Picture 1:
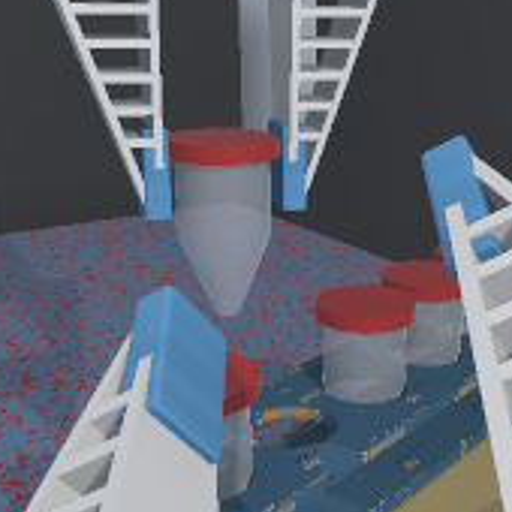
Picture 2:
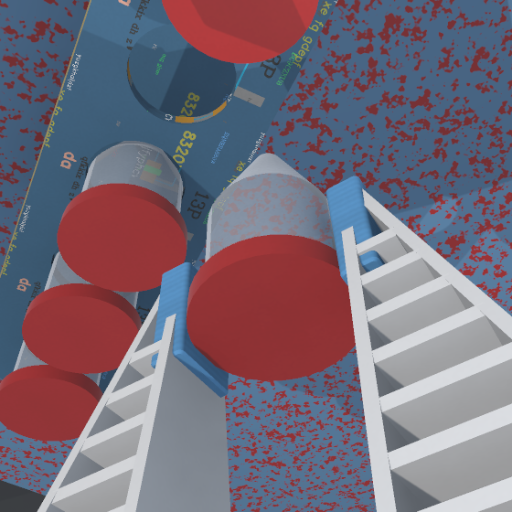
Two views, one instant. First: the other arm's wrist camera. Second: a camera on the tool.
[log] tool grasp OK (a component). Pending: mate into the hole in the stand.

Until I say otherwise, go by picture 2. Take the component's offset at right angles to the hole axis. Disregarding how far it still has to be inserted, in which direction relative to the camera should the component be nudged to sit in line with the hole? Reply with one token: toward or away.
toward
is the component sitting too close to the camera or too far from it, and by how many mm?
too far from the camera, 6.1 mm
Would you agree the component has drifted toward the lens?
No
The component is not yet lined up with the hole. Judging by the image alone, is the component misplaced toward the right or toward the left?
Toward the right
